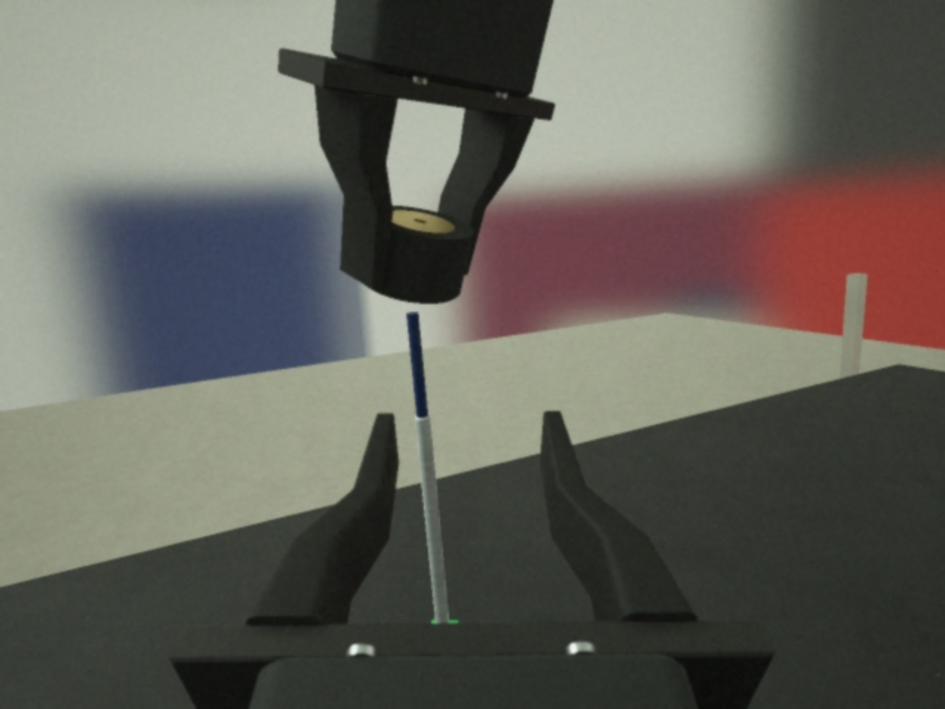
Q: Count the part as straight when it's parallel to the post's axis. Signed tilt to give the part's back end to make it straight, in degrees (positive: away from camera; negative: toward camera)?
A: +12°
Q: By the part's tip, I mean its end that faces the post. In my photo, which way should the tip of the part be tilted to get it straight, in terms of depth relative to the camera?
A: Toward the camera
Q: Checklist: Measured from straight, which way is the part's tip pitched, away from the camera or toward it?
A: The tip is pitched 12° away from the camera.
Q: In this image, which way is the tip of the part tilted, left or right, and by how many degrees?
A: Left, 14 degrees
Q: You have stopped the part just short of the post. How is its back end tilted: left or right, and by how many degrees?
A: Right, 14°
